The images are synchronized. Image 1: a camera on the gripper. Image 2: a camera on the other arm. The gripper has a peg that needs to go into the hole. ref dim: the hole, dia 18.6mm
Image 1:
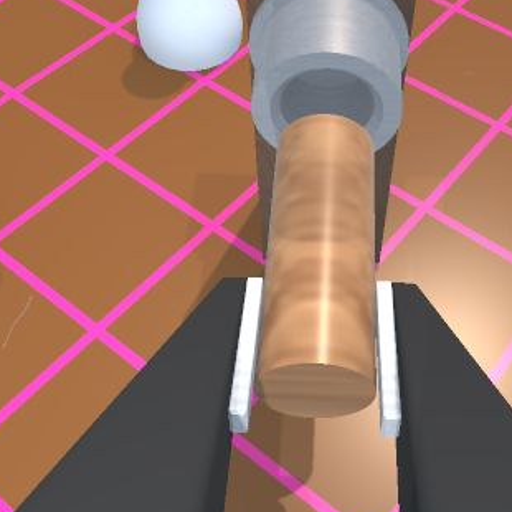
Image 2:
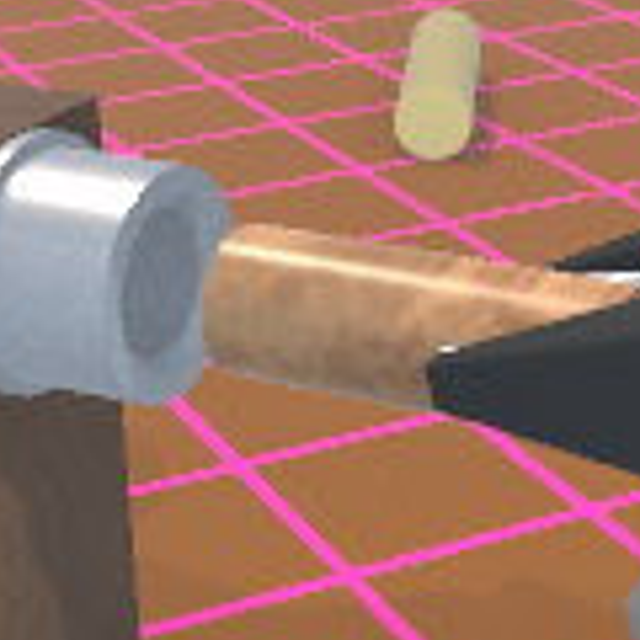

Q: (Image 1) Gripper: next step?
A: It's lined up and straight, so guide it straight in.
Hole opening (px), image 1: [326, 112]
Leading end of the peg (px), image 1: [325, 149]
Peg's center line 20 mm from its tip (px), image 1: [321, 234]
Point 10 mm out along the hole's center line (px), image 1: [325, 149]
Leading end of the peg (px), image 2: [242, 298]
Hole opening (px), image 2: [172, 285]
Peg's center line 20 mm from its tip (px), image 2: [391, 324]
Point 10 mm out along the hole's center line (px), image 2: [242, 297]
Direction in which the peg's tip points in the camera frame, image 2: [-0.88, -0.13, 0.45]
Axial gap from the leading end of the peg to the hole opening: 9.9 mm
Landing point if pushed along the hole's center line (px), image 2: [172, 286]
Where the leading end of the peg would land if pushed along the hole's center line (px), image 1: [326, 112]
